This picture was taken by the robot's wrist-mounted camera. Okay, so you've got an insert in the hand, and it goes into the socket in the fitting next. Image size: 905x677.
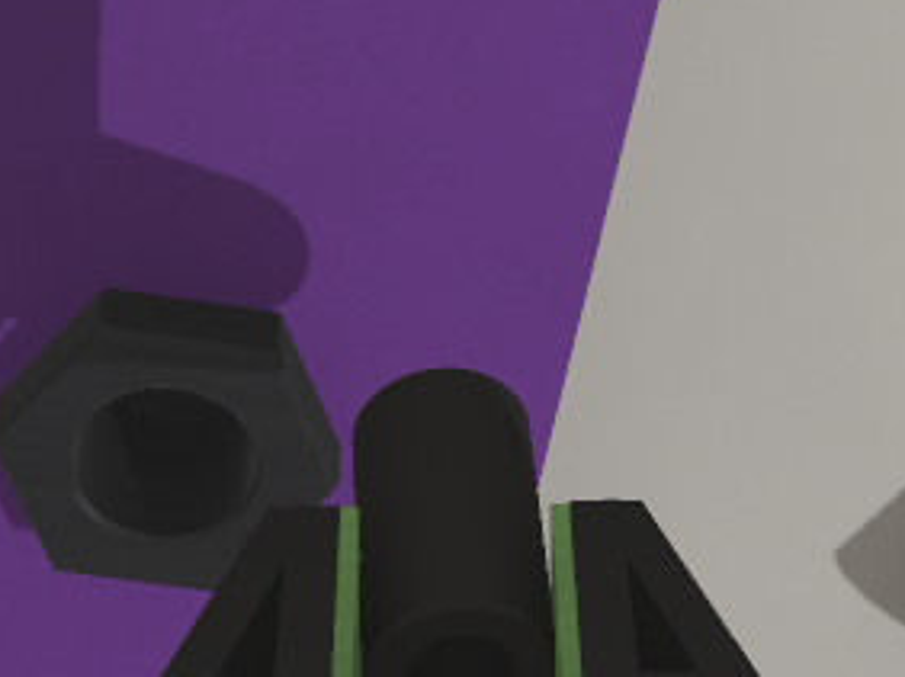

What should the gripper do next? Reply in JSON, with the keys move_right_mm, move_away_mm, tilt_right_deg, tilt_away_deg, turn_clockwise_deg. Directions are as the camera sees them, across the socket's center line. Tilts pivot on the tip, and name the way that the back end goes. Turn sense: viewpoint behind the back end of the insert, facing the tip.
{"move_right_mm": -17.0, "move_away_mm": 13.5, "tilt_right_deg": -4, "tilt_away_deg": -4, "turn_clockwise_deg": 0}
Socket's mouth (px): (163, 466)
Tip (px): (441, 436)
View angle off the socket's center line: 41.3°
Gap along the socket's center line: 12 mm
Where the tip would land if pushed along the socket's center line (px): (440, 307)
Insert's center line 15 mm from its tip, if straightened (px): (442, 629)
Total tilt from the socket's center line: 5.2°
